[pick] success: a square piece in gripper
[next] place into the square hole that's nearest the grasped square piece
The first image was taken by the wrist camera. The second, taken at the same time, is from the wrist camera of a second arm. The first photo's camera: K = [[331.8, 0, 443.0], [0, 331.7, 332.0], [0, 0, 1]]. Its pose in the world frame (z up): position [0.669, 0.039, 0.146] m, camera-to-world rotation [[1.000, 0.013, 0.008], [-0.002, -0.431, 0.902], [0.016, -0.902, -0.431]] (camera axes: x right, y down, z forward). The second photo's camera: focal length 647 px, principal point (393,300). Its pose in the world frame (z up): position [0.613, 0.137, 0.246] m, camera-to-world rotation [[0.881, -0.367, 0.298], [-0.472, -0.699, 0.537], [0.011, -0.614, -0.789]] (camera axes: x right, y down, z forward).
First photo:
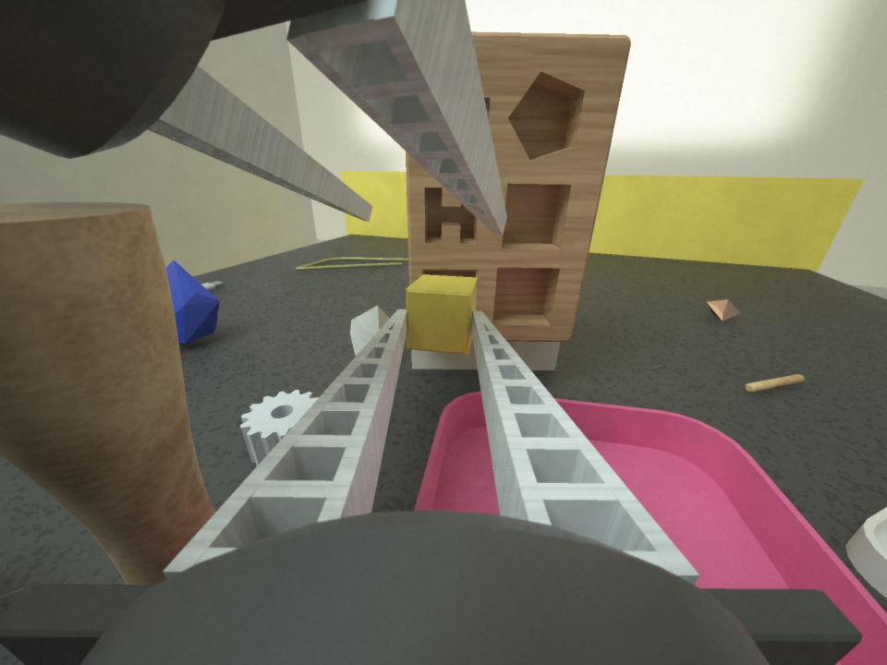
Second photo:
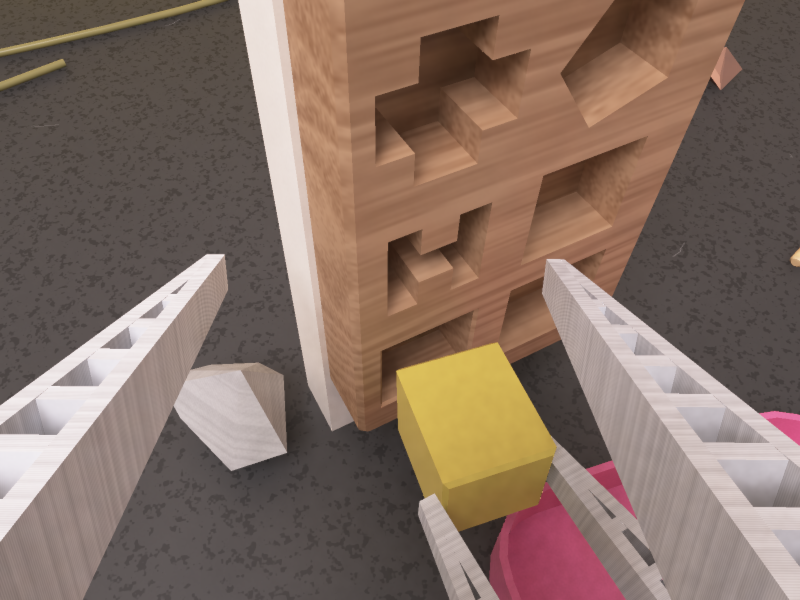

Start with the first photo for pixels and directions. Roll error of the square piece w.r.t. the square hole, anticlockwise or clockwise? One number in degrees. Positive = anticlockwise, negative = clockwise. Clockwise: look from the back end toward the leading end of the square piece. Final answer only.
0.0
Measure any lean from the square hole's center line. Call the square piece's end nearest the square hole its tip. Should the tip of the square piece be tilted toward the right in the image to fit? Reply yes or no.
no
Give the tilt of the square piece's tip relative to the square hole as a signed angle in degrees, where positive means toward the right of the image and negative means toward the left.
+9.5°
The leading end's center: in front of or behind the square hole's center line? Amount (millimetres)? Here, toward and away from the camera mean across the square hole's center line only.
0.1 mm behind
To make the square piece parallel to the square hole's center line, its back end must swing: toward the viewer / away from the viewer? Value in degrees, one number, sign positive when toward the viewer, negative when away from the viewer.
-5.7
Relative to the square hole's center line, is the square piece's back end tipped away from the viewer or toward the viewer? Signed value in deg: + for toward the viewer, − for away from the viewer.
+5.7
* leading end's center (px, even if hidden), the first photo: (449,302)
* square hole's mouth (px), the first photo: (449,296)
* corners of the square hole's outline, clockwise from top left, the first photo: (423,270), (476,271), (473,320), (423,319)
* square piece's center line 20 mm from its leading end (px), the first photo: (443,312)
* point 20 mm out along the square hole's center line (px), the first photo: (449,308)
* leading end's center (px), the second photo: (444,384)
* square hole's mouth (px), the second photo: (427,359)
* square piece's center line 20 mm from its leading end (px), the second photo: (470,441)
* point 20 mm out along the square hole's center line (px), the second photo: (463,412)
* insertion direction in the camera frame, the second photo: [-0.47, -0.70, 0.54]
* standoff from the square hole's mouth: 9.6 mm
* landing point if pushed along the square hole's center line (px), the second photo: (427,360)
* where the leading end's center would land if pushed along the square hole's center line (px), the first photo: (449,296)
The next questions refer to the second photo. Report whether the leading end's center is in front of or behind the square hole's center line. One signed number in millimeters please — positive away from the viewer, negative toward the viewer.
+0.1
